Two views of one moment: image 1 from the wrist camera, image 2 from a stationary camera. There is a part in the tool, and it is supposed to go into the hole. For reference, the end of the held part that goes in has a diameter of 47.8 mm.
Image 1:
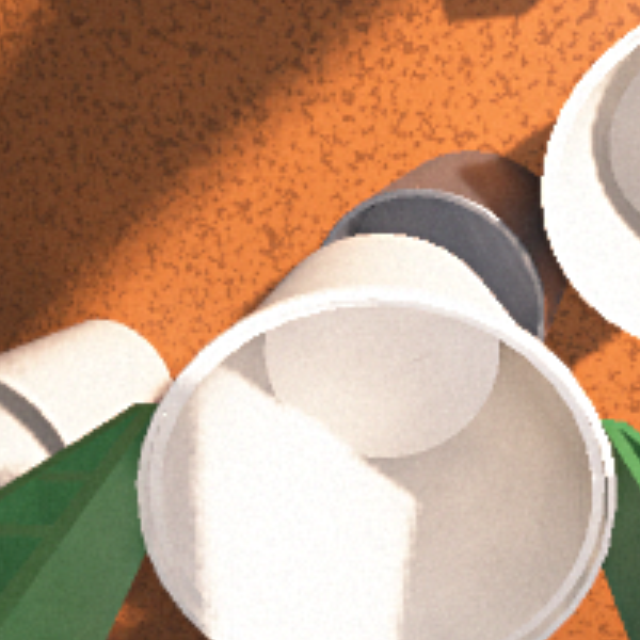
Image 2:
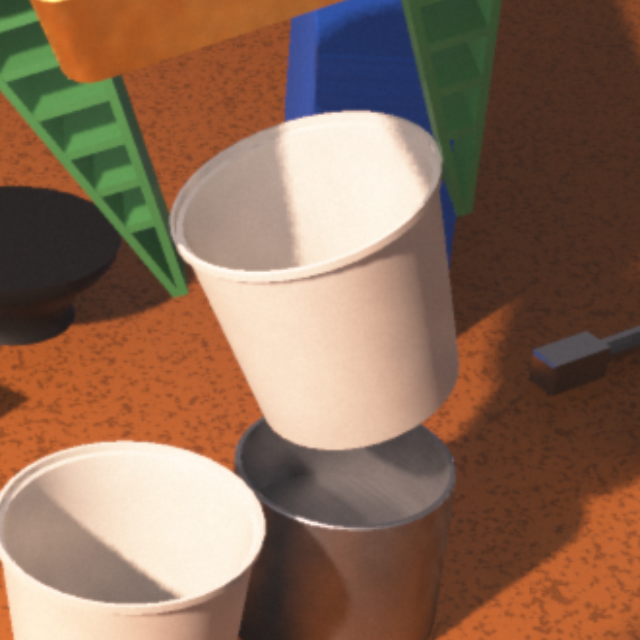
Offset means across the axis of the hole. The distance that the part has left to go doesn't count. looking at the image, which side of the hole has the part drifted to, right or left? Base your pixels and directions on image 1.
left
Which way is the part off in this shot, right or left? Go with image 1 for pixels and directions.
It's off to the left.
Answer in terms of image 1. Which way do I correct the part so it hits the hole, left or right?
right
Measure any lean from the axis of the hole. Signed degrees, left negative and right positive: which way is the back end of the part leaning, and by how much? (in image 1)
+19°
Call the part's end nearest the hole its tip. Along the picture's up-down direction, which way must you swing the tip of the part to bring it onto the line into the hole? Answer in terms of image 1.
Upward
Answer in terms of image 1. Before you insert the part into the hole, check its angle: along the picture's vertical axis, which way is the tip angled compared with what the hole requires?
Down
